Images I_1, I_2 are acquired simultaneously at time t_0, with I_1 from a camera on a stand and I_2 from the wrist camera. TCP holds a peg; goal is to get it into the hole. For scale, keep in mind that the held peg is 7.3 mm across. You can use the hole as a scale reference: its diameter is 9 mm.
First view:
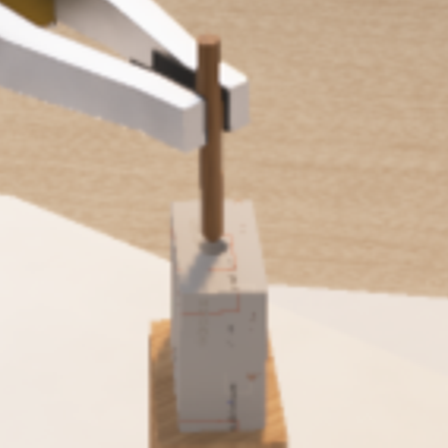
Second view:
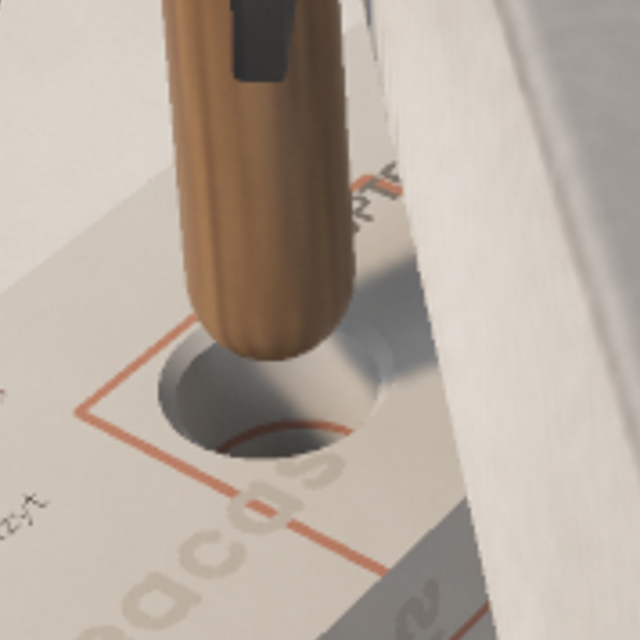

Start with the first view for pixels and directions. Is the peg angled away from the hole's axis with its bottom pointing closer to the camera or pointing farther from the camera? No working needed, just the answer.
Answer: Farther
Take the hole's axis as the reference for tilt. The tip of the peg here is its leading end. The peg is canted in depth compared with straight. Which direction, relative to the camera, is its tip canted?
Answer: Away from the camera
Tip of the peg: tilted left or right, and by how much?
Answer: Right by 2.1°
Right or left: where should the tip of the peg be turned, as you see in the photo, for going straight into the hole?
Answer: left
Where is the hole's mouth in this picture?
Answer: [213, 246]
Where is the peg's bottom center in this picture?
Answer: [212, 240]
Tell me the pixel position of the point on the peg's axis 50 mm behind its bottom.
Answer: [209, 91]
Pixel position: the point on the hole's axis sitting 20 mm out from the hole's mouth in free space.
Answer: [214, 186]
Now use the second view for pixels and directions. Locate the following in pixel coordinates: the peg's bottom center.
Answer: [275, 340]
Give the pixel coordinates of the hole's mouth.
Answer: [276, 377]
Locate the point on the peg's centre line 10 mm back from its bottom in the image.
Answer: [261, 149]
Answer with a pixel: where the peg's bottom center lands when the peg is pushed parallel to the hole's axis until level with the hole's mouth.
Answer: [280, 377]
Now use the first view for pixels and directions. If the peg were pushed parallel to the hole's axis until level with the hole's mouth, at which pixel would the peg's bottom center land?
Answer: [212, 246]
